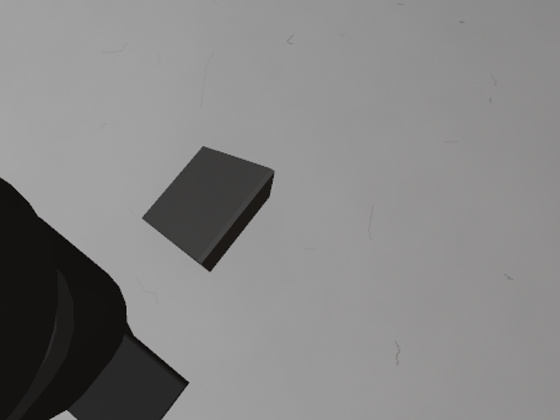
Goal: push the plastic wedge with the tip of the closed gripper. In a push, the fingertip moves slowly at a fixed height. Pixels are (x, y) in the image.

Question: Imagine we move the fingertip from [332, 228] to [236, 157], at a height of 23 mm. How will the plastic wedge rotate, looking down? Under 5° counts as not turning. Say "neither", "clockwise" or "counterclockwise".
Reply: counterclockwise
